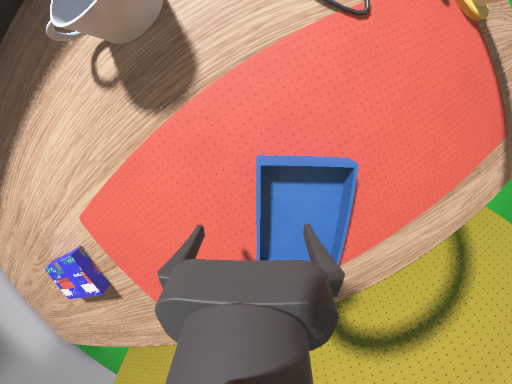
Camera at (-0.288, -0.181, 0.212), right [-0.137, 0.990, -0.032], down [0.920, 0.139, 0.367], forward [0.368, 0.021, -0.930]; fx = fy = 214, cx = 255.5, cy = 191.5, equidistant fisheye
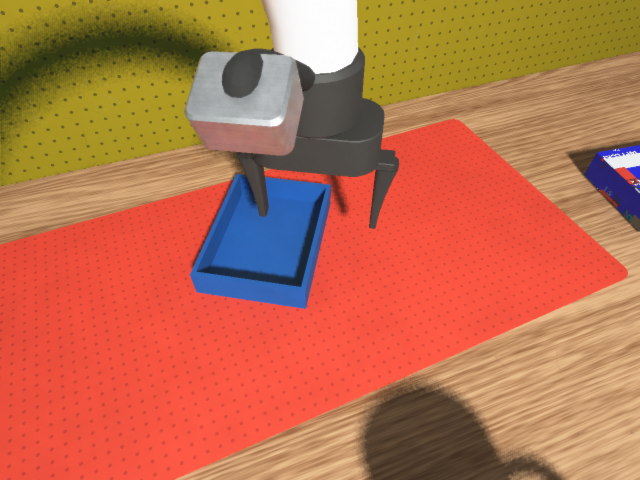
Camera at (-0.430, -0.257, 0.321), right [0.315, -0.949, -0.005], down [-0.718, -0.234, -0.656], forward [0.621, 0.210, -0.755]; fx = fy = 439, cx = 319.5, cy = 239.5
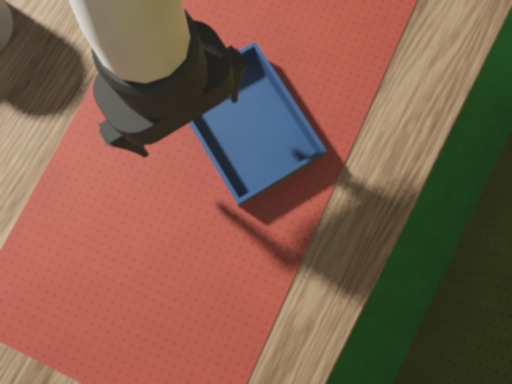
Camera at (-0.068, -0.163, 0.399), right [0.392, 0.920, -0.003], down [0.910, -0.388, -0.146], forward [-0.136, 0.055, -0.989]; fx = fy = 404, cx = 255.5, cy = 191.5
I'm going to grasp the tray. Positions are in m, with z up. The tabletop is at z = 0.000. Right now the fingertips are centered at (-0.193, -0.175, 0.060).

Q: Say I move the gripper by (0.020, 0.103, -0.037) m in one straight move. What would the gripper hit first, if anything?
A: Nothing

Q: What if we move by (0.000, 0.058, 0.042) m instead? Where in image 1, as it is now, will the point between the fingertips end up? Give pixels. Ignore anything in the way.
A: (331, 270)

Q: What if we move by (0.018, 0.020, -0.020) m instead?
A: (271, 238)

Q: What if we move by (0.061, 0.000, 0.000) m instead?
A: (245, 281)
